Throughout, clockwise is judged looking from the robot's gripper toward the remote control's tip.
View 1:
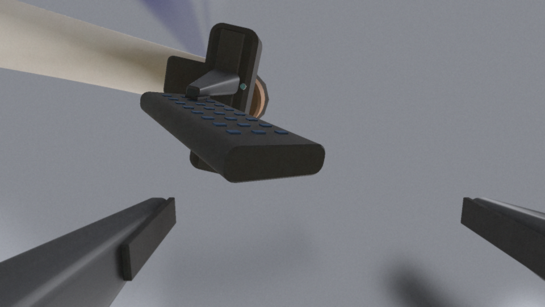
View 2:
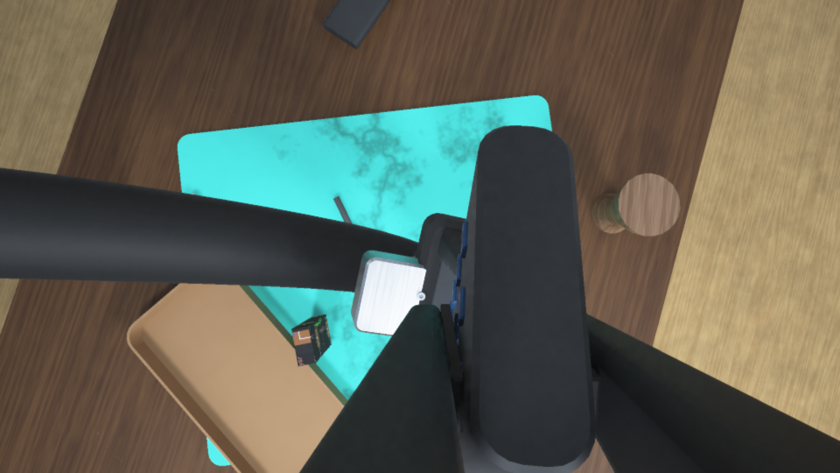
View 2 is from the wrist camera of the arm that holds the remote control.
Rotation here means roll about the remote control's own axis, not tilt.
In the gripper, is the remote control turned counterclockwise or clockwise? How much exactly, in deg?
5° clockwise

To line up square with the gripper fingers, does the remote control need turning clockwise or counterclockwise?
counterclockwise
